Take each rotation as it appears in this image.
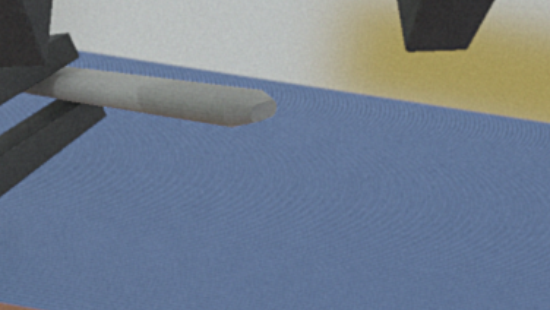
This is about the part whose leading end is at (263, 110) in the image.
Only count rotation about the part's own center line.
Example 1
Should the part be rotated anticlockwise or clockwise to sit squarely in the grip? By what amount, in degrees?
18 degrees anticlockwise
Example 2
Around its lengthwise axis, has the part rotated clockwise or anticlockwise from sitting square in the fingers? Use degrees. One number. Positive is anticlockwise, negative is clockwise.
-18
